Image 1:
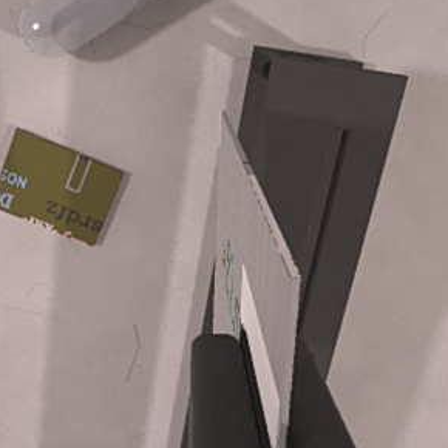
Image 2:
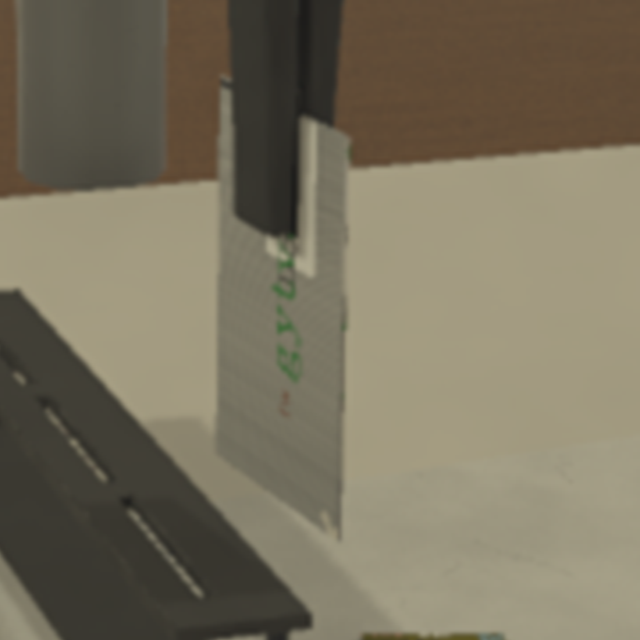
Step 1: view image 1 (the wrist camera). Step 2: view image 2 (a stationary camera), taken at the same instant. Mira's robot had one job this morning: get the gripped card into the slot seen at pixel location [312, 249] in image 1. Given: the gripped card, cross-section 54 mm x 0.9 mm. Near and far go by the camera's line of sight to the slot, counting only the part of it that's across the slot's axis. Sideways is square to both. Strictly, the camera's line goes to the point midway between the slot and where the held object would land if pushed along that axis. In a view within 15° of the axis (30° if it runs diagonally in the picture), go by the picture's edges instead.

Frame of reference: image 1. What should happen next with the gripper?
Roll the gripped card 8° clockwise, as seen from its rear end. Move the gripped card 18.4 mm right and 15.3 mm away from the camera. Then push it straight in.
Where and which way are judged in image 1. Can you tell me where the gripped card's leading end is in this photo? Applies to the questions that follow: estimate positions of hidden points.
(218, 235)
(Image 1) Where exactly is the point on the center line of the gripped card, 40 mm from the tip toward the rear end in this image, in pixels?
(233, 319)
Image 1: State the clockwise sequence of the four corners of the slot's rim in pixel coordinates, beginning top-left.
(334, 129), (348, 131), (293, 354), (281, 352)
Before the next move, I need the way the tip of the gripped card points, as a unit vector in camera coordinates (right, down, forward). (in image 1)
[0.01, -0.37, 0.93]
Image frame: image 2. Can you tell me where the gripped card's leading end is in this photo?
(276, 496)
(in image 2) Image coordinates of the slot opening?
(165, 543)
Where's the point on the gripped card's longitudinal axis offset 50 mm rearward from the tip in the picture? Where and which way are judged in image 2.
(279, 271)
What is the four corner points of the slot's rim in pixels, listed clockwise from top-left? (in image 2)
(118, 495), (131, 494), (216, 594), (202, 596)
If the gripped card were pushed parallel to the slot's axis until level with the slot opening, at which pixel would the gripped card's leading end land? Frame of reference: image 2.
(275, 537)
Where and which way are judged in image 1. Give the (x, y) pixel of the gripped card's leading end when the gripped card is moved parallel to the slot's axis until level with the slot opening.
(215, 222)
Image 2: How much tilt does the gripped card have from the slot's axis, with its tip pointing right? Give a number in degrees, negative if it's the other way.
0
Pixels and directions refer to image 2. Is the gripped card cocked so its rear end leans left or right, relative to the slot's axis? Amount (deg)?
0°
